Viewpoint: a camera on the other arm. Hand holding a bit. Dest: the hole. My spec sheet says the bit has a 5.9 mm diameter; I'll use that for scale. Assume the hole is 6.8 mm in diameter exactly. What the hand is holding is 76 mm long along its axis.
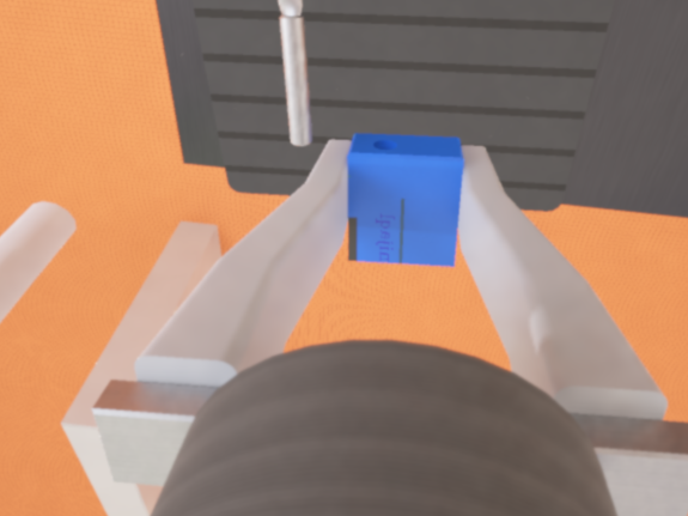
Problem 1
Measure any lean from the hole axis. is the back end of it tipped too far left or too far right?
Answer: left
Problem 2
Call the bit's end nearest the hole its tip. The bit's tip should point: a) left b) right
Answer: a
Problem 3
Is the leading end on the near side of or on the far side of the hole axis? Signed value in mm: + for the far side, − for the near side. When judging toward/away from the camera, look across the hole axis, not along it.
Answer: -5.9
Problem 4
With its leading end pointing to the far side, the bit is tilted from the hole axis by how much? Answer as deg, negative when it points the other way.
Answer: -2
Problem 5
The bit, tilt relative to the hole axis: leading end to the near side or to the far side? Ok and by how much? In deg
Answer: Near side, 2 deg
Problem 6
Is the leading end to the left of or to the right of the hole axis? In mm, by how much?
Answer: Left, 23.3 mm
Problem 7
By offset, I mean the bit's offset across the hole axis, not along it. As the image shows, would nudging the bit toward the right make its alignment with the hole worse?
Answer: No
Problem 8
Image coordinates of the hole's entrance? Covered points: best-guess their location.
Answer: (385, 144)
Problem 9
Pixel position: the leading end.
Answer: (301, 142)
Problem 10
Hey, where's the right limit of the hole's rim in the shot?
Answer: (397, 144)
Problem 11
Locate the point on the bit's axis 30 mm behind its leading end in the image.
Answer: (292, 31)
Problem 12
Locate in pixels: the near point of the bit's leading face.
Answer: (301, 146)
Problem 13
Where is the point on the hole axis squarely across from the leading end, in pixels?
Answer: (385, 133)
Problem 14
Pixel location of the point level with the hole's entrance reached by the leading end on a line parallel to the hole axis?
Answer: (302, 154)
